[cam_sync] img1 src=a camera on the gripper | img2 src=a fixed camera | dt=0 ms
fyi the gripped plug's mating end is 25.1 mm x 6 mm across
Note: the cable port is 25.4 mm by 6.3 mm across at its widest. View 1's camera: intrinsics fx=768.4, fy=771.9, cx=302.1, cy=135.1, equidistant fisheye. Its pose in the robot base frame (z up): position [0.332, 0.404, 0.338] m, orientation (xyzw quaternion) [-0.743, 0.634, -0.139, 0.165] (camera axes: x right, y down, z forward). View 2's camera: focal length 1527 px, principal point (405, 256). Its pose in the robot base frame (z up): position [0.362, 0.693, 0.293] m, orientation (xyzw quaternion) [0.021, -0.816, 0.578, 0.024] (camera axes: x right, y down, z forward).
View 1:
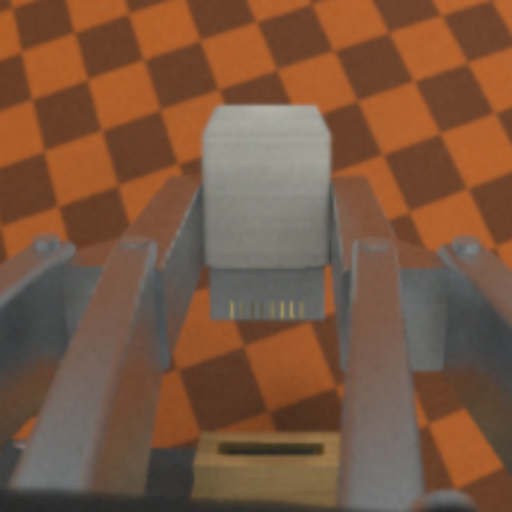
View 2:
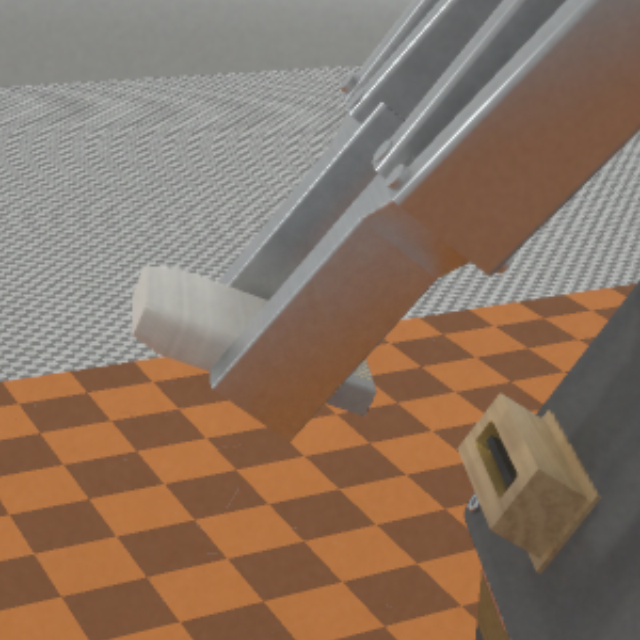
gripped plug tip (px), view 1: (267, 318)
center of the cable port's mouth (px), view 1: (270, 449)
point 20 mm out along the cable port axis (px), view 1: (268, 373)
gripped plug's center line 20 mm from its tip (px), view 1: (266, 227)
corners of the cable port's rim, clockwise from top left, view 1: (218, 441), (324, 442), (324, 455), (215, 454)
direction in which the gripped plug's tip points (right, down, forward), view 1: [0.01, 1.00, -0.07]
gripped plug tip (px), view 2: (362, 377)
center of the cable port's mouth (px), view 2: (495, 458)
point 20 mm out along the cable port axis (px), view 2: (417, 411)
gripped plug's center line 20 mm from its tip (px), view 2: (268, 344)
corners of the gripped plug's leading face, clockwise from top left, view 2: (360, 339), (377, 391), (364, 418), (348, 364)
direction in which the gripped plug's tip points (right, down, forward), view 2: [0.90, 0.34, 0.28]
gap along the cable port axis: 34 mm
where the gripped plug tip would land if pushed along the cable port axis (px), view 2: (495, 457)
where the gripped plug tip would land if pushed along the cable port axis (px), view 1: (270, 449)
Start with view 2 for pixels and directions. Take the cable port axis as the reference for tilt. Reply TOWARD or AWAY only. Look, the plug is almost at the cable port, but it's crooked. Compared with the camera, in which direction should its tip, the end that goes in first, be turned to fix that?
AWAY
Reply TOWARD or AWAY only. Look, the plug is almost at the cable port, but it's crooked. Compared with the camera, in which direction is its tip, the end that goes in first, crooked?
TOWARD
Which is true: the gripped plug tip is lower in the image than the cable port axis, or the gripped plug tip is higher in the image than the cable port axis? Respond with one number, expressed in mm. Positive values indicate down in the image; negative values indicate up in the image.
0
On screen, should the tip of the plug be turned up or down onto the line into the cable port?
down
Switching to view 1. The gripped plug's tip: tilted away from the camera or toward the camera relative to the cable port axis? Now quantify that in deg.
12° toward
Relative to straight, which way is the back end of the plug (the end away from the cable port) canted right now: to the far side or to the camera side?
Far side
